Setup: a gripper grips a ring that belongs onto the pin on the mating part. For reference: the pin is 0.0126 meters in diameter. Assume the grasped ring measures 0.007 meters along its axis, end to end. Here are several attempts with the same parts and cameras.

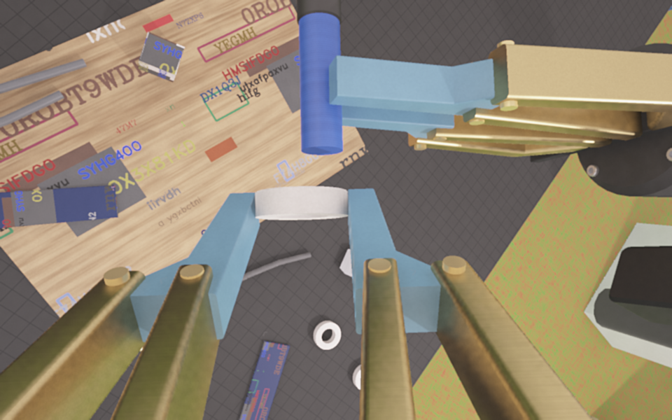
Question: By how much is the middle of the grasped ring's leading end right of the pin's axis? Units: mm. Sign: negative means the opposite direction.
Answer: -6.3

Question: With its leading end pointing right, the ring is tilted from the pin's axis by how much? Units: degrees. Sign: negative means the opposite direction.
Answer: 0

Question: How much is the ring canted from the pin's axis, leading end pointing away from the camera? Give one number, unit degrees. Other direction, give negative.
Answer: 0
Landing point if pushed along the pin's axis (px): [301, 151]

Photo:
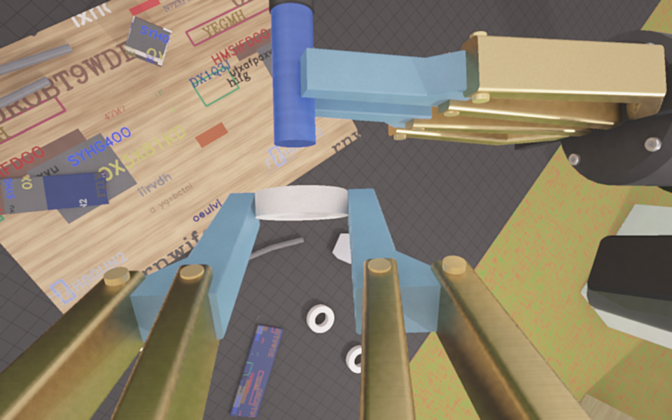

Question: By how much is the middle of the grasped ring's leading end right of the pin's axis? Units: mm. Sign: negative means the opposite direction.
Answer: 1.6

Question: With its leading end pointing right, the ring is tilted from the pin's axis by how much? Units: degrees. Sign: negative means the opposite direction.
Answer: 0

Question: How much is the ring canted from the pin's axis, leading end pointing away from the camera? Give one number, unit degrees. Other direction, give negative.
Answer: 3
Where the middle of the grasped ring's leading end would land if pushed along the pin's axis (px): [300, 143]

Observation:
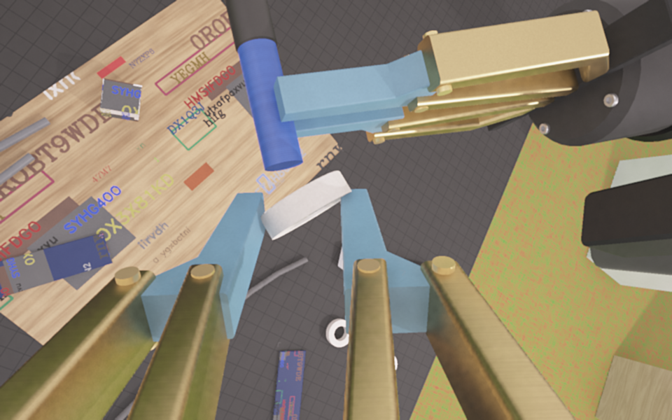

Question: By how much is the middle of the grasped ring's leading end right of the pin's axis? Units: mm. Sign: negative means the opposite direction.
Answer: 2.8

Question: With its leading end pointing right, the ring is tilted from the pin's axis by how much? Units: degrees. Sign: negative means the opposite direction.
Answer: -18

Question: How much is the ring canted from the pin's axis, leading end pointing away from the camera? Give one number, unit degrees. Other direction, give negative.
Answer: 0
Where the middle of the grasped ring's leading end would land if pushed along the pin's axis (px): [291, 158]

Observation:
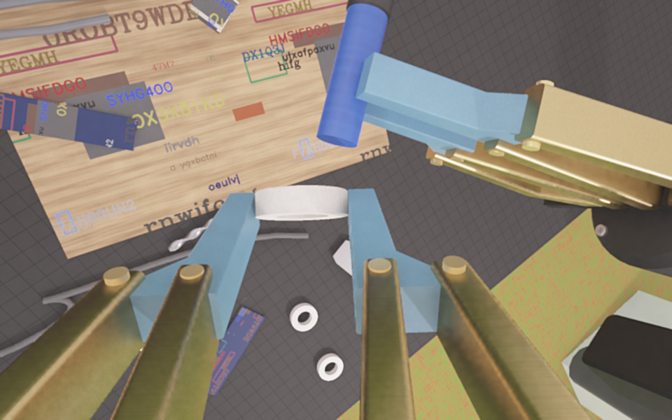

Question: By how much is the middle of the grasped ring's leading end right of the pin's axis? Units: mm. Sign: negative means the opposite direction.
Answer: -6.4

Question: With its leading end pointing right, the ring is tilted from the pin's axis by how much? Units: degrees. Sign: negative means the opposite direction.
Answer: -15

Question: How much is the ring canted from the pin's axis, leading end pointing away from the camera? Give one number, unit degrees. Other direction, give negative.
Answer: 4
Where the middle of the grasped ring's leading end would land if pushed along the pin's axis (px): [315, 136]

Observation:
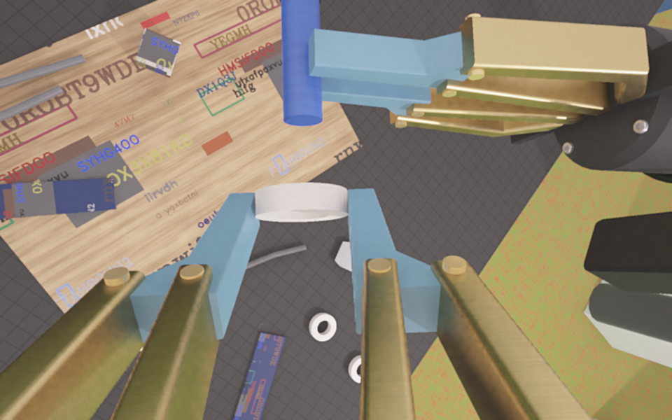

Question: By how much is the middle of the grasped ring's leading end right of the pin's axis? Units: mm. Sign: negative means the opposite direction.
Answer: -0.9

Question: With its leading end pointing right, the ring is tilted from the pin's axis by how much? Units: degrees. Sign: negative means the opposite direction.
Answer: 0

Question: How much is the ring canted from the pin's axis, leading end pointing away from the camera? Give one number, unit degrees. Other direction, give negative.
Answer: 3
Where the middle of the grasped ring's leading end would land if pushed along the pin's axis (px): [299, 114]

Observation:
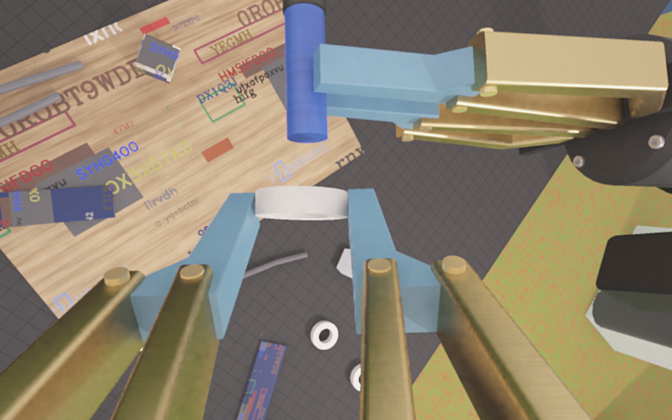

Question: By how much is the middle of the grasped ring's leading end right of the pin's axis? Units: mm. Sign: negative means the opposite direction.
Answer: -1.9

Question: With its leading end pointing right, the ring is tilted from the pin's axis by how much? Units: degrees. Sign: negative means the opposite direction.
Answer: 2

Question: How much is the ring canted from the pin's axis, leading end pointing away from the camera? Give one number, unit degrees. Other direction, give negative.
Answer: -1
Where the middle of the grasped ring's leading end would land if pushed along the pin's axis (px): [301, 136]

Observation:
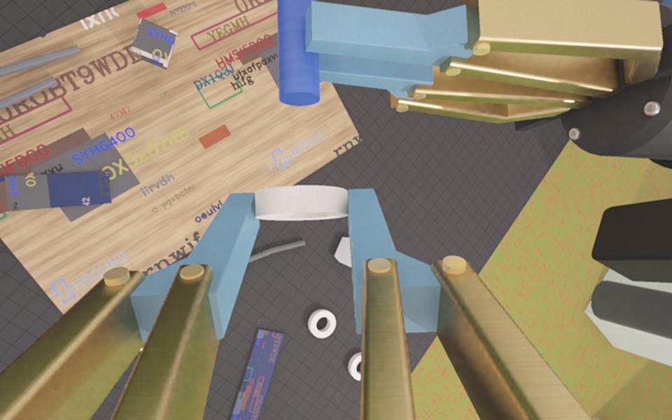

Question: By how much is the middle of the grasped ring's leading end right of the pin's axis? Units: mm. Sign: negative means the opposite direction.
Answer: 0.0

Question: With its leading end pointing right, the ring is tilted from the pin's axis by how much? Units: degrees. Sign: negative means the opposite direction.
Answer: 0

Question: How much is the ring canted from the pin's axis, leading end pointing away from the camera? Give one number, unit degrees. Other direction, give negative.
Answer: 0
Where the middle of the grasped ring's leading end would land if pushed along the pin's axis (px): [299, 99]

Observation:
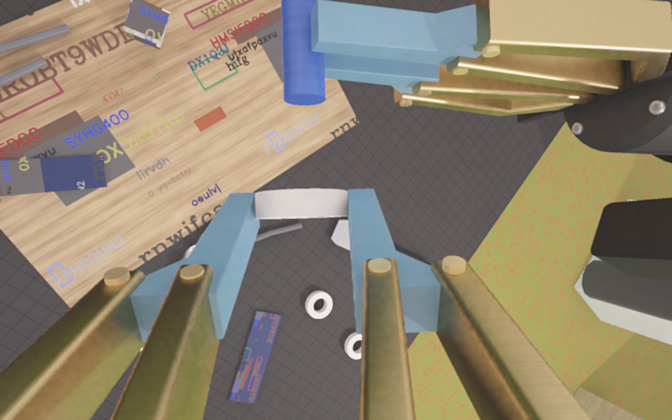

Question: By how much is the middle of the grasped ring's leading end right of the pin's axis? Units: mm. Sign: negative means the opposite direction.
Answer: -1.7

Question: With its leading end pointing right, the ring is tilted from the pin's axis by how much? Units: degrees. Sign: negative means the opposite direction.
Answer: 0

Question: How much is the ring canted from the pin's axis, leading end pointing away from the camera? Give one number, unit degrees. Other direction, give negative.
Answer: 0
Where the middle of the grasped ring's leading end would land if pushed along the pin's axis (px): [299, 100]
